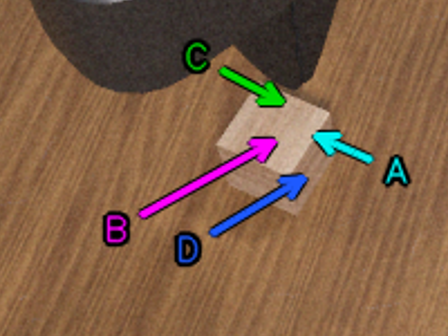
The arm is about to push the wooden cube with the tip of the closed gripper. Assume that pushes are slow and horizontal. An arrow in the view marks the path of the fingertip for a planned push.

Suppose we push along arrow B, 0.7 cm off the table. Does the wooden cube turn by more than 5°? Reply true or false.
true
